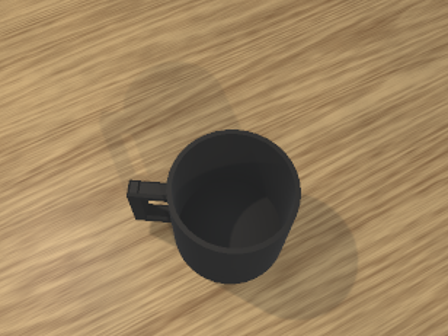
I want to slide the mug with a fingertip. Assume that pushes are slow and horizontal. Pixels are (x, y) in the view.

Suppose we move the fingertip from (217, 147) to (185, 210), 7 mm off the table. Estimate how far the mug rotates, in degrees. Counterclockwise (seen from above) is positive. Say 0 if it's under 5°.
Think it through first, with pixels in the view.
In the view, it goes mostly down.
The center of mass is at (222, 213). Projected to the push's height, it's at (221, 225).
The push's line passes left of the center of mass.
Pushing down, left of the center of mass, turns it counterclockwise.
Answer: 32
